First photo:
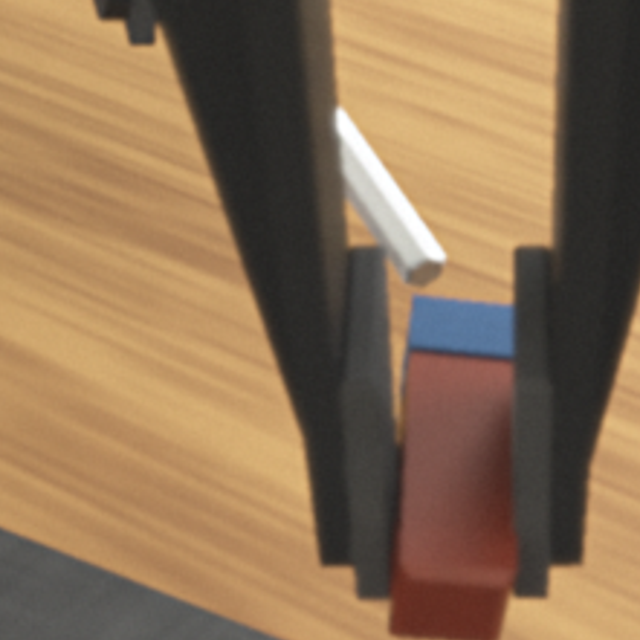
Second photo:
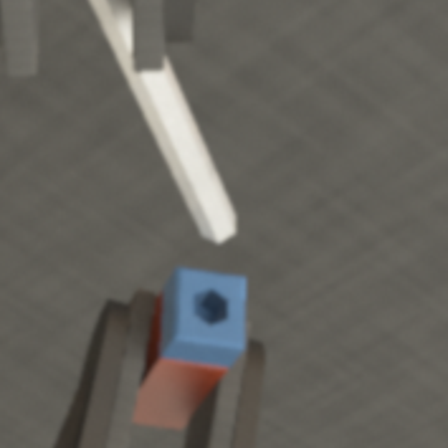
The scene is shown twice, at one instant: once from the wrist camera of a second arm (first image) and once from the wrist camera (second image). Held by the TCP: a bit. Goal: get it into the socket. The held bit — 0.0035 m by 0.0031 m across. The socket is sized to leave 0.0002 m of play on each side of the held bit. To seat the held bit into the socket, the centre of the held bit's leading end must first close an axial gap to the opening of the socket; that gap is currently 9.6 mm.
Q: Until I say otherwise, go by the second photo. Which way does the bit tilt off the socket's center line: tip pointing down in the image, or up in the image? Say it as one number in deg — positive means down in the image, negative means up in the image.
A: 2

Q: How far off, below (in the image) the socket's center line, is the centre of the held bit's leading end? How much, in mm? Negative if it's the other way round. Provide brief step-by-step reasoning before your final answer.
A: Tip at [219, 226], socket at [211, 305]
Gap along the axis ≈ 9.6 mm
Pushed straight in, it lands at [192, 269]
Its miss has a component of 34.8 px up in the image
Scale that way ≈ 9.5 px/mm
Offset = 34.8 / 9.5 = 3.7 mm
Answer: -3.7

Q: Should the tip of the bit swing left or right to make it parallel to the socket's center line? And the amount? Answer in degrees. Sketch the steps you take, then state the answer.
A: Tip at [219, 226]
30 mm back along its center line: [138, 50]
If it were straight, that would be at [325, 62]
The difference has a component of 175.0 px left
At about 12.26 px/mm, that's 175.0 / 12.26 = 14.3 mm
Its tail end leans asin(14.3 / 30) = 28° that way, so its tip points right
Answer: 28° left

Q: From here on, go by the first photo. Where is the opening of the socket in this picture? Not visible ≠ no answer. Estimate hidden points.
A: [457, 334]

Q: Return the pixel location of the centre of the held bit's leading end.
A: [426, 272]

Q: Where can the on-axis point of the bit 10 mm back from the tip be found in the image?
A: [368, 188]

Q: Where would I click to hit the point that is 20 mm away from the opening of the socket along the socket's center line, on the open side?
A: [461, 148]

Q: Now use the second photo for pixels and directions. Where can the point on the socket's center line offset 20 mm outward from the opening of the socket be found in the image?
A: [274, 215]

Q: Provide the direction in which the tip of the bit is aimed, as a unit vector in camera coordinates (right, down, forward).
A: [0.24, 0.57, 0.78]

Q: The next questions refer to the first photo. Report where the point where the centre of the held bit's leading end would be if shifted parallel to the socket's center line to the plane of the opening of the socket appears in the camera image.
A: [422, 366]

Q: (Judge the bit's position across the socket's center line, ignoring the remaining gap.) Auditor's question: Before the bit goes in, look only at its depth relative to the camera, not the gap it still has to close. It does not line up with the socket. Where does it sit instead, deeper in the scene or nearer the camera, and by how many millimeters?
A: Deeper in the scene, 3.4 mm
